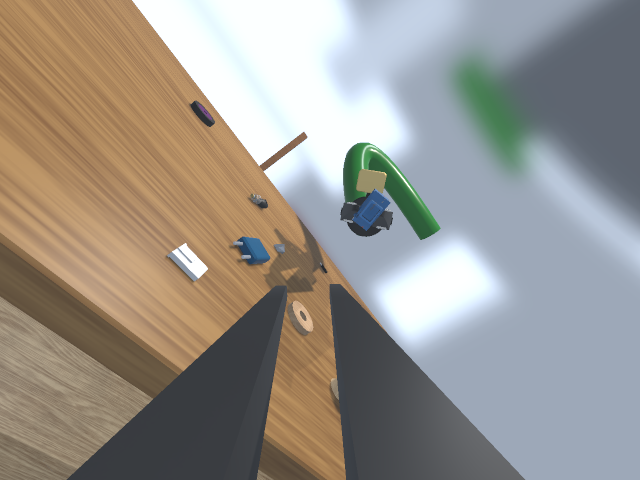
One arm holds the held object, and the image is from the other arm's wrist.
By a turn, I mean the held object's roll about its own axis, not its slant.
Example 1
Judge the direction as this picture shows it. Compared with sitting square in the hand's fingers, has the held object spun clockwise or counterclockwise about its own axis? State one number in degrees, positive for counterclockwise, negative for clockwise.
-27
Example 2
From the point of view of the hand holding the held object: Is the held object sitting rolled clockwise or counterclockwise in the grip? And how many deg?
Counterclockwise, 27 degrees
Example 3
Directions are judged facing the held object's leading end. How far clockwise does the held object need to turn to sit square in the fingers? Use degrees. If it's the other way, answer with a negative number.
-27
